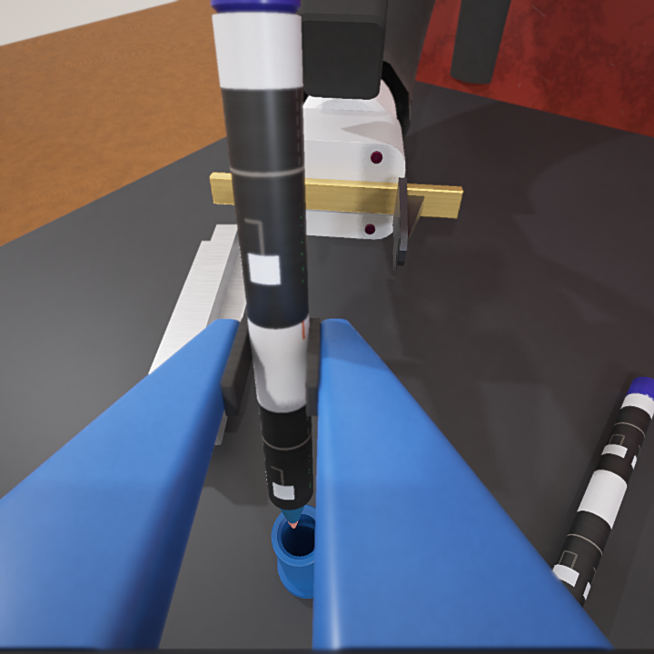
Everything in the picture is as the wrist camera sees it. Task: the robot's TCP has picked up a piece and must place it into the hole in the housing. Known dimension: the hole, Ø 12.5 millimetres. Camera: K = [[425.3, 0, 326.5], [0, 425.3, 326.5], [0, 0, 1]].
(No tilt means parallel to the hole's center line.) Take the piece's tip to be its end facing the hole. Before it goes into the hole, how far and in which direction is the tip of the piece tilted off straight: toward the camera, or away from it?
14.6° toward the camera
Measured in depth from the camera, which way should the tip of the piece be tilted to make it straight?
Away from the camera
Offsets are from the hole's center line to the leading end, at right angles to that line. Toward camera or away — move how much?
1.8 mm away from the camera.
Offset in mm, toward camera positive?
1.8 mm
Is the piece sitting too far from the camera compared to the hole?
No
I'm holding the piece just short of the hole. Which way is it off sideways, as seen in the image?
Left.
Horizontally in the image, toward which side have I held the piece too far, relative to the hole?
The left.
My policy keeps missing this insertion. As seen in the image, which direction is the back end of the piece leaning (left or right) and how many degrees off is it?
Right, 6.3 degrees
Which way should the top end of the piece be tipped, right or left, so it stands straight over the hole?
It should be tipped left.
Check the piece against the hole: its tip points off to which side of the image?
Left
